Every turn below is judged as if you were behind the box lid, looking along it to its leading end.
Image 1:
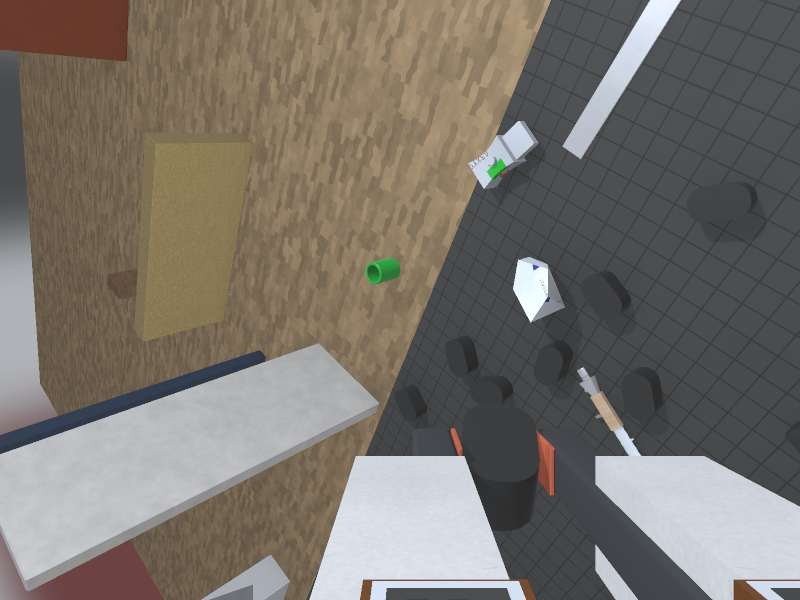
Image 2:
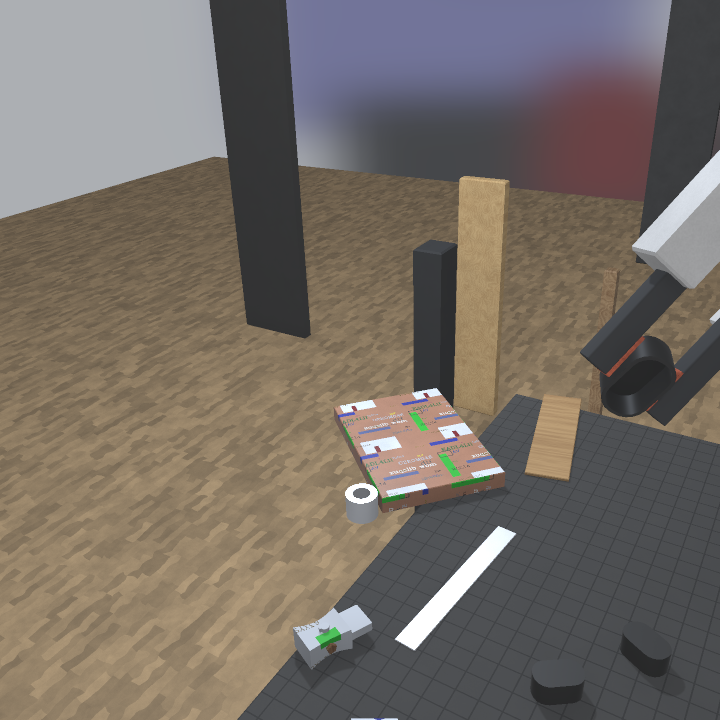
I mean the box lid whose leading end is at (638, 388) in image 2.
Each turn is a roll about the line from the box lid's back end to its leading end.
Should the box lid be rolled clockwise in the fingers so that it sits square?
No
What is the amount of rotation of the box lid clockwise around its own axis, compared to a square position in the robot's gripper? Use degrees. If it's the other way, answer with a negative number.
8
